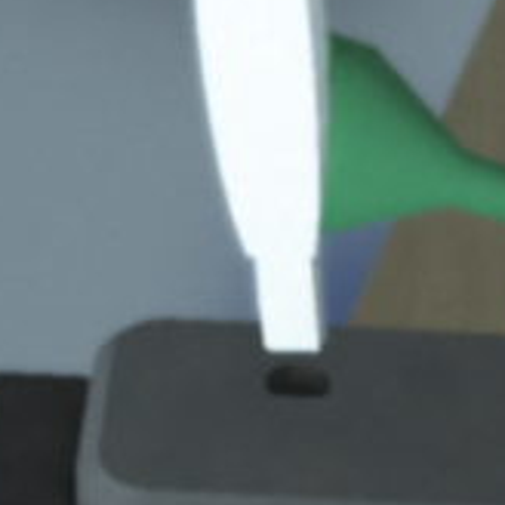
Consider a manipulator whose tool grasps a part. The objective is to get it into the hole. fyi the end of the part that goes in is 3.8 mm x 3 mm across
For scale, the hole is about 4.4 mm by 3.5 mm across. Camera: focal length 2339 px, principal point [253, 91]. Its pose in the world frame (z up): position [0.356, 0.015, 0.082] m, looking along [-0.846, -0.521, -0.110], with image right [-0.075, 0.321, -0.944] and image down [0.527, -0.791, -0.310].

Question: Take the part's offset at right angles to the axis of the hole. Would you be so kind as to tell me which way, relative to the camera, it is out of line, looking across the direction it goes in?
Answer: Toward the camera

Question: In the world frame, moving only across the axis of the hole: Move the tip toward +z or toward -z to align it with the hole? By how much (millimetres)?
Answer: 0 mm

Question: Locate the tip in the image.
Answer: [295, 338]

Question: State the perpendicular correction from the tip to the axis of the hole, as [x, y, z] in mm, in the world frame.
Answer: [-3.0, 0.0, -0.2]

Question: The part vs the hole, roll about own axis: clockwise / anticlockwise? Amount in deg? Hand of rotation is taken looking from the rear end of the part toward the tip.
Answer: Clockwise, 5°

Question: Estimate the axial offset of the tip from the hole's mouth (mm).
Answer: 6 mm

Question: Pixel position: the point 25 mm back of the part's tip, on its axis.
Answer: [261, 10]

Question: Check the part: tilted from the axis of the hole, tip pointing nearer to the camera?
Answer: No

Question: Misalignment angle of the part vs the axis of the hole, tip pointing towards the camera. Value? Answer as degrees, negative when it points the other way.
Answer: -5

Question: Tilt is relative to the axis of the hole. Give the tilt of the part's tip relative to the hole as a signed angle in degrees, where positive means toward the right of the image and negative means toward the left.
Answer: +6°

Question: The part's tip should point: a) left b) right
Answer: a

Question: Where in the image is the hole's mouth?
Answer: [297, 383]

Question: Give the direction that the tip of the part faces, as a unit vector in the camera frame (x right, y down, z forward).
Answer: [0.09, 0.80, 0.59]

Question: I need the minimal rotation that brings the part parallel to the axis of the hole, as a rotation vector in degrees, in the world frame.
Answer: [-6, -2, 5]

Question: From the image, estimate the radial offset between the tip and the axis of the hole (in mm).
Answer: 3 mm
